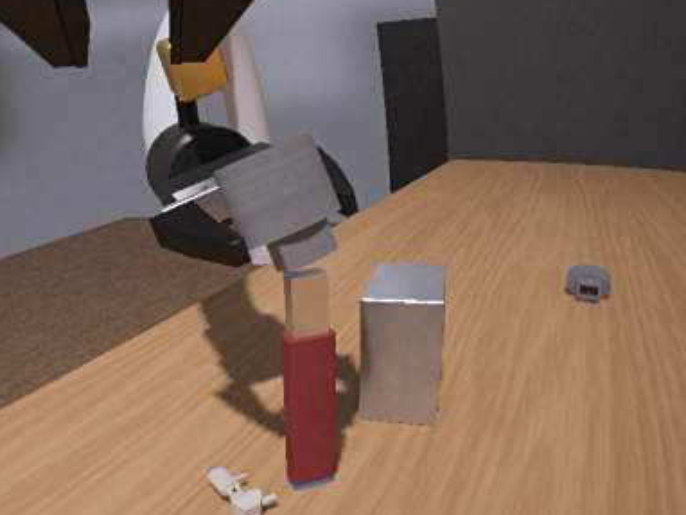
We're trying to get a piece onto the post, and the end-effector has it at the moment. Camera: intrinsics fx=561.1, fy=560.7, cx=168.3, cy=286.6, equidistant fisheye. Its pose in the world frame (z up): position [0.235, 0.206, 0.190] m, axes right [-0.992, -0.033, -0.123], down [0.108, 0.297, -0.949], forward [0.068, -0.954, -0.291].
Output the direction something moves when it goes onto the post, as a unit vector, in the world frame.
[0.00, 0.00, -1.00]

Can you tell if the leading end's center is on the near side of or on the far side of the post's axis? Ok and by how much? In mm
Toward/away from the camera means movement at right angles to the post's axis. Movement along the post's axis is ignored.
Unclear from this view: probably between 13.0 mm to the near side and 0.0 mm. I'd look again from closer, or from another side.

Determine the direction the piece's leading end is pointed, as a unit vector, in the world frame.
[-0.29, 0.14, -0.95]

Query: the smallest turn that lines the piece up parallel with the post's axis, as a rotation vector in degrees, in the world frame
[-8, -17, 0]

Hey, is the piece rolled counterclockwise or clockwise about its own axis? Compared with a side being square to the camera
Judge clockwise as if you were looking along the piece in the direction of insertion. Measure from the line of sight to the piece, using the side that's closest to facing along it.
Counterclockwise

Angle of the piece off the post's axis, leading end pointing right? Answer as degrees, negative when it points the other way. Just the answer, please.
18

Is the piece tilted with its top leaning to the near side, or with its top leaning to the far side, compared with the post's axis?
Far side

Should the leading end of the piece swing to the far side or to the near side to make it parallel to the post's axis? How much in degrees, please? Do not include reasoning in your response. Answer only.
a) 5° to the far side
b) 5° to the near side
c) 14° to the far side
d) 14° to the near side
a

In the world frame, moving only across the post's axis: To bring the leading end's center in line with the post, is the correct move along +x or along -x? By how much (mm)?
0.0 mm
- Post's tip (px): [305, 272]
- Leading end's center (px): [307, 260]
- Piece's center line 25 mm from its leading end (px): [286, 208]
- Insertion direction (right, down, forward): [0.12, 0.95, 0.29]
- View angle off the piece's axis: 80°
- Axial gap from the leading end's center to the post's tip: 7.6 mm
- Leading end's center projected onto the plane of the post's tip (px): [308, 277]
